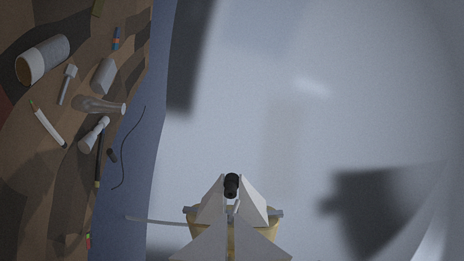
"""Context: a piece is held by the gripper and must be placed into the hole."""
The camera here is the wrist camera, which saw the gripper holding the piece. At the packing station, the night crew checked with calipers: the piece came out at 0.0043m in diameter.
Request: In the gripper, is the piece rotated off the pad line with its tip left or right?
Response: Right

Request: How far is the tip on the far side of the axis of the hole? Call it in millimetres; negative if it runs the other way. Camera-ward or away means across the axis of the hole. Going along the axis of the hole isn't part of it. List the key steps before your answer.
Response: Tip at [237, 200], hole at [230, 194]
Gap along the axis ≈ 2.3 mm
Pushed straight in, it lands at [238, 198]
Its miss has a component of 3.6 px away from the camera
Scale that way ≈ 0.78 px/mm
Offset = 3.6 / 0.78 = 4.6 mm
=> 4.6

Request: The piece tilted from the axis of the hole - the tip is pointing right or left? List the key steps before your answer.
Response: Tip at [237, 200]
20 mm back along its center line: [231, 217]
If it were straight, that would be at [236, 217]
The difference has a component of 5.1 px left
At about 1.24 px/mm, that's 5.1 / 1.24 = 4.1 mm
Its tail end leans asin(4.1 / 20) = 12° that way, so its tip points right
=> Right
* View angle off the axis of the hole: 44°
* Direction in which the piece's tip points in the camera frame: [0.28, -0.36, 0.89]
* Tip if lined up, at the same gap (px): [229, 196]
